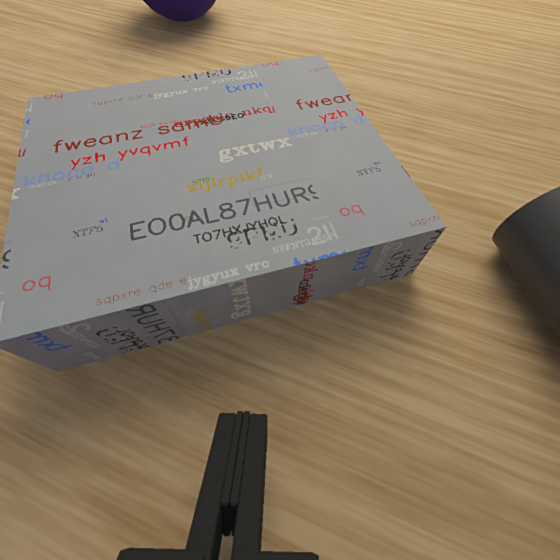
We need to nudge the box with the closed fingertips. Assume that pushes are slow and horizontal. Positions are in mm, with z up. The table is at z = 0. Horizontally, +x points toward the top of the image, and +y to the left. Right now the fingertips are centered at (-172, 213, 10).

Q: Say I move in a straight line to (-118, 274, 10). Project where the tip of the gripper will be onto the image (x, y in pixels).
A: (94, 271)

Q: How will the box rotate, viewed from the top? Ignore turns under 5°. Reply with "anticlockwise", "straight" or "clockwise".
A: clockwise
